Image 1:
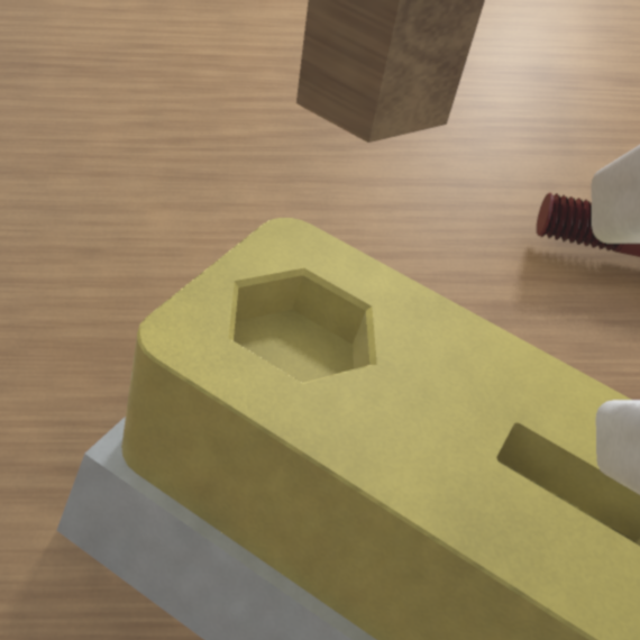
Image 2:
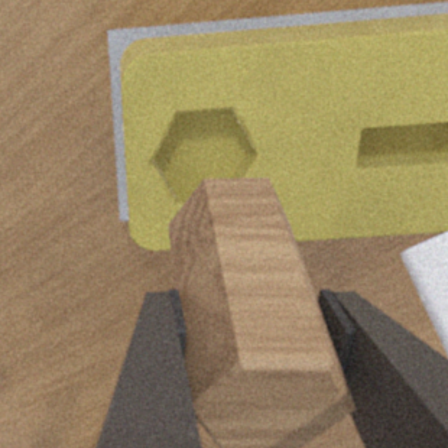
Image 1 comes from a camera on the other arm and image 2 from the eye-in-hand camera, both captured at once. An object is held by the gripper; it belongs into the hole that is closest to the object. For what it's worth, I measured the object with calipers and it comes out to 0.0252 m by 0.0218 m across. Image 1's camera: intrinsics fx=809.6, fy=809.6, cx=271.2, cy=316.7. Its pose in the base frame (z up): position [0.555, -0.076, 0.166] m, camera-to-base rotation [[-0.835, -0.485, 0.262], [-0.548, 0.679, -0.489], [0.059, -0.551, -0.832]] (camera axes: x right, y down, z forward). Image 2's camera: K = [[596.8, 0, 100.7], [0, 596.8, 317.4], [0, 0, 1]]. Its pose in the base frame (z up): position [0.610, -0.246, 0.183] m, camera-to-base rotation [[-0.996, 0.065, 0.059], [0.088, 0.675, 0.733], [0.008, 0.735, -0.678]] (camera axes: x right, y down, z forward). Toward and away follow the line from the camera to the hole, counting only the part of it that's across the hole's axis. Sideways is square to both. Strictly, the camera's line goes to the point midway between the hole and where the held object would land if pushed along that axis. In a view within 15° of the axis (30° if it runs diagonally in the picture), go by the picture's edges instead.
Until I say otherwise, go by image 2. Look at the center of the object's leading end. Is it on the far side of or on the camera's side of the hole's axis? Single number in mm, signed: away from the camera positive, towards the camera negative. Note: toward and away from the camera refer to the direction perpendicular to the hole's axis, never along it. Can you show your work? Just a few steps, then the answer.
Image 2: tip at (228, 221), hole at (204, 159)
Image 1: tip at (372, 92), hole at (303, 321)
Let g be the gap along the axis, d the offset away from image 2's camera, and s the offset to the right in image 2
s ≈ -0.9 mm
In image 2 it looks 13.5 mm out along the axis: 0.32 g + 0.95 d + 0.01 s = 13.5
In image 1 it looks 35.7 mm out along the axis: 0.75 g - 0.66 d + 0.06 s = 35.7
Solving: g = 46.4 mm, d = -1.4 mm
Answer: -1.4
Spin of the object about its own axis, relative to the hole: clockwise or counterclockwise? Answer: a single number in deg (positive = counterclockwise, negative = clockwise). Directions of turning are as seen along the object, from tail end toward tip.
-4
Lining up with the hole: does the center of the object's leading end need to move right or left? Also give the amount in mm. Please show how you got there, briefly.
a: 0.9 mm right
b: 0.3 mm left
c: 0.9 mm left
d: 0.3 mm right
Tip at (228, 221), hole at (204, 159)
Gap along the axis ≈ 46.5 mm
Pushed straight in, it lands at (199, 156)
Its miss has a component of 3.2 px left
Scale that way ≈ 3.76 px/mm
Offset = 3.2 / 3.76 = 0.9 mm
Answer: a
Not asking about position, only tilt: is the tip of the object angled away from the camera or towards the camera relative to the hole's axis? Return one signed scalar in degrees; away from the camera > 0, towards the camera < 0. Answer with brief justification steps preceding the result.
If it were straight, the object would be seen about 25° from end-on
It's seen about 37° from end-on
Its tail end leans 37 - 25 = 12° away from the camera, so its tip points towards the camera
Answer: -12
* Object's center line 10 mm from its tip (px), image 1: (384, 33)
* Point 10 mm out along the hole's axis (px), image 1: (316, 281)
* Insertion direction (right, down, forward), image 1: [-0.21, 0.71, 0.67]
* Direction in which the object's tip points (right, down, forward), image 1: [-0.07, 0.60, 0.80]
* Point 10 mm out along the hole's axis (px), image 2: (210, 171)
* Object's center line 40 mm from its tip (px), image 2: (261, 366)
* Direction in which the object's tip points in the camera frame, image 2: [0.02, -0.70, 0.72]
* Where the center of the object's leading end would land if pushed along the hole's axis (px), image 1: (300, 315)
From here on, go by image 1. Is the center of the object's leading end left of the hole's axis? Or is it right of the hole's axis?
Left
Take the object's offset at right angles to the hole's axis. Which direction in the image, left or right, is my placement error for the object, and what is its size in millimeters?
Left, 1.0 mm
